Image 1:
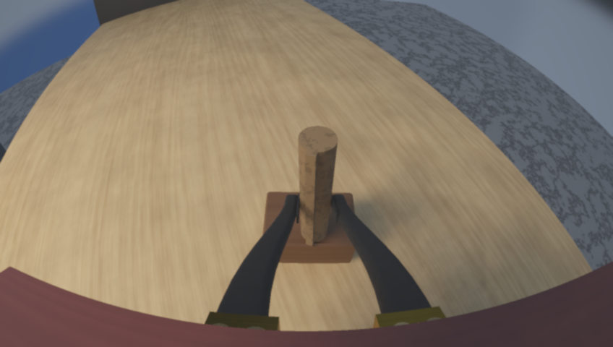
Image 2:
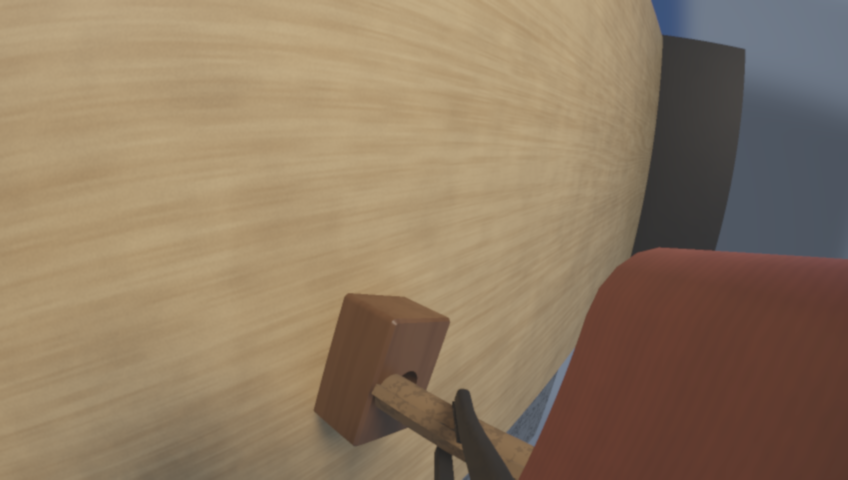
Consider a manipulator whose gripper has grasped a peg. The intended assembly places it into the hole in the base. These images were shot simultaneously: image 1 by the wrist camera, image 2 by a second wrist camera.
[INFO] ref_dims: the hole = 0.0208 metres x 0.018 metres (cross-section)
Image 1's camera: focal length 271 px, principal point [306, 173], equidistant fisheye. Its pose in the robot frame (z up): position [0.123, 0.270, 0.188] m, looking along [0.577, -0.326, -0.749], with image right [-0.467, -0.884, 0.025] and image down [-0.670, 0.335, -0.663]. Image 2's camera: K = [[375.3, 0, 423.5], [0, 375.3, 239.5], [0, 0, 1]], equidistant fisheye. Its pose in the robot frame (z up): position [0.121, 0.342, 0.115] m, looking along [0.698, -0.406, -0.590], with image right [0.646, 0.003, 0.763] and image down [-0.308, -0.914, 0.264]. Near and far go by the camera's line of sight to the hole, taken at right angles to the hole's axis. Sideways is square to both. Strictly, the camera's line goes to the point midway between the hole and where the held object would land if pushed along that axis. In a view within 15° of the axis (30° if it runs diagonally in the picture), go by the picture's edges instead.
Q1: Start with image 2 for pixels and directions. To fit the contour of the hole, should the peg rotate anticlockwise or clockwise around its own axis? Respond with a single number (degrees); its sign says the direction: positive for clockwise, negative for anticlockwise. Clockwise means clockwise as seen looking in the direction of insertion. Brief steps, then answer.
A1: Across its leading end, its midline runs from [380, 408] to [397, 374]
Matched to the hole, that would run from [384, 408] to [394, 374]
So it's rolled about 17° clockwise
=> -17
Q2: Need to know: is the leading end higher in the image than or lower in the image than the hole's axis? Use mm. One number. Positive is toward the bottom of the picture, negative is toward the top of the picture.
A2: 5.1
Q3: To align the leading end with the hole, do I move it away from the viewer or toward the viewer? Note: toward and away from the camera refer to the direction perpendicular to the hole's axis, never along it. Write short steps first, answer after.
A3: Image 2: leading end at [389, 391], hole at [404, 388]
Image 1: leading end at [314, 230], hole at [314, 216]
Let g be the gap along the axis, d the offset away from image 2's camera, and s the offset downward in image 2
s ≈ 5.1 mm
In image 2 it looks -4.6 mm out along the axis: 0.88 g + 0.48 d - 0.01 s = -4.6
In image 1 it looks -9.4 mm out along the axis: 0.54 g + 0.77 d - 0.34 s = -9.4
Solving: g = 0.4 mm, d = -10.3 mm
=> away
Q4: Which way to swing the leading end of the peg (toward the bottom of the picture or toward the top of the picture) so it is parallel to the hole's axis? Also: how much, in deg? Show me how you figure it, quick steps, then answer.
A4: Leading end at [389, 391]
50 mm back along its center line: [487, 449]
If it were straight, that would be at [486, 451]
The difference has a component of 2.9 px toward the top of the picture
At about 2.64 px/mm, that's 2.9 / 2.64 = 1.1 mm
Its tail end leans asin(1.1 / 50) = 1° that way, so its leading end points toward the bottom of the picture
=> 1 degree up
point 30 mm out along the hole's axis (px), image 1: [316, 189]
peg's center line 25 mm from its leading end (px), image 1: [314, 209]
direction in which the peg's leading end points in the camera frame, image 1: [0.00, 0.66, 0.75]
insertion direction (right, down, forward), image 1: [-0.02, 0.66, 0.75]
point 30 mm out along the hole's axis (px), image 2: [457, 420]
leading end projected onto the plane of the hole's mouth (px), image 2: [388, 391]
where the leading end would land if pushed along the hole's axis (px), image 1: [313, 230]
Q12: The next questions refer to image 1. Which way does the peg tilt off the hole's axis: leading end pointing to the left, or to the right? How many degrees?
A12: 1 degree right
